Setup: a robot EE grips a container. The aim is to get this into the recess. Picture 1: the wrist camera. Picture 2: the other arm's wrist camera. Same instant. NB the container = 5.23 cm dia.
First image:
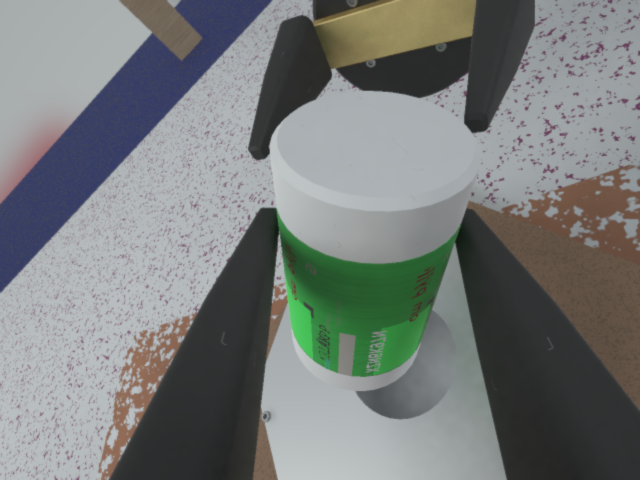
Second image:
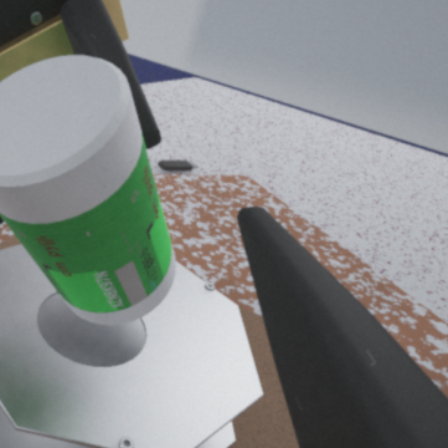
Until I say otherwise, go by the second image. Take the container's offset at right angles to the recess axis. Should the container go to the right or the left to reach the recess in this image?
The left
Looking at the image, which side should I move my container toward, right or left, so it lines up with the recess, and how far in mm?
Left, 5 mm
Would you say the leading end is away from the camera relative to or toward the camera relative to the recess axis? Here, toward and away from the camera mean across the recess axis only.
toward
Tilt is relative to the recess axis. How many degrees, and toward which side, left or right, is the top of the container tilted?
21 degrees, left
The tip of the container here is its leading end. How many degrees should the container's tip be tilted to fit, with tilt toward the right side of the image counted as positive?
-21°
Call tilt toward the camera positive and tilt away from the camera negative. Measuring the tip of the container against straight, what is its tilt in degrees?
-28°
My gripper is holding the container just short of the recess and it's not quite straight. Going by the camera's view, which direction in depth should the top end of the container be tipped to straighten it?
Away from the camera
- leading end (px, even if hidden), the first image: x=355, y=331
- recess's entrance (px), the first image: x=397, y=356
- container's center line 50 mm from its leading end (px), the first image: x=362, y=250
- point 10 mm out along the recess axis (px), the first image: x=388, y=351
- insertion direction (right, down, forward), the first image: [0.55, 0.44, 0.71]
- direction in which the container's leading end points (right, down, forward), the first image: [0.01, 0.70, 0.72]
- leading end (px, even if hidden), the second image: x=116, y=272
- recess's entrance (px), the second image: x=91, y=322
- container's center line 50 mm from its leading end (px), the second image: x=82, y=202
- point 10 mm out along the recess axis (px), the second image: x=95, y=307
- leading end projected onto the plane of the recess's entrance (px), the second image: x=101, y=326
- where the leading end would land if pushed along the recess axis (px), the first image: x=389, y=350
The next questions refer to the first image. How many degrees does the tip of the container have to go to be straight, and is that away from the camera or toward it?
20°, toward the camera
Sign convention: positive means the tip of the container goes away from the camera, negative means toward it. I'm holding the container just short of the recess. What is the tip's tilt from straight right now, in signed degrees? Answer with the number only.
20
